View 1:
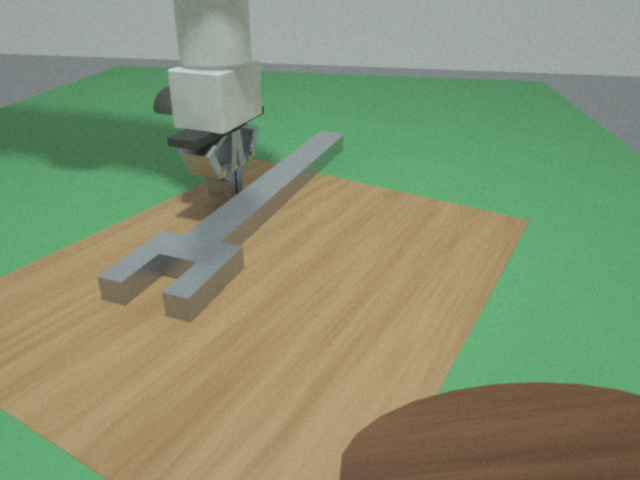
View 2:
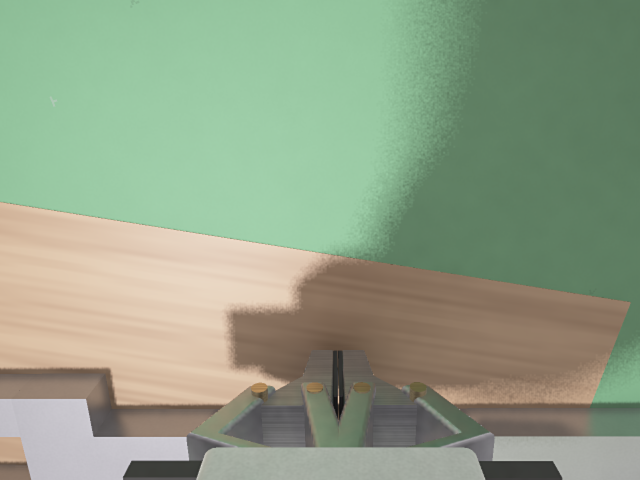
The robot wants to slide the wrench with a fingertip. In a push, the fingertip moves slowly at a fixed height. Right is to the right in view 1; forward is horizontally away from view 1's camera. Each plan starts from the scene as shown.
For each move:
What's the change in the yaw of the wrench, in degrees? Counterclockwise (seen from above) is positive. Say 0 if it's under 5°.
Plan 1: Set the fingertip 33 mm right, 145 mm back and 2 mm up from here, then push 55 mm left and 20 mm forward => -14
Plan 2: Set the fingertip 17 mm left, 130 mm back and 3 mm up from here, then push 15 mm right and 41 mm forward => 0
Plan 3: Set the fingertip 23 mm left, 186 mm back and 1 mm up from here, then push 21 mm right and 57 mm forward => 0
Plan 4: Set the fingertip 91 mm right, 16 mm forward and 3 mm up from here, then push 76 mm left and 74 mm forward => 23
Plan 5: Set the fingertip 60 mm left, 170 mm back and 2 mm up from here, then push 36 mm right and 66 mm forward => 0
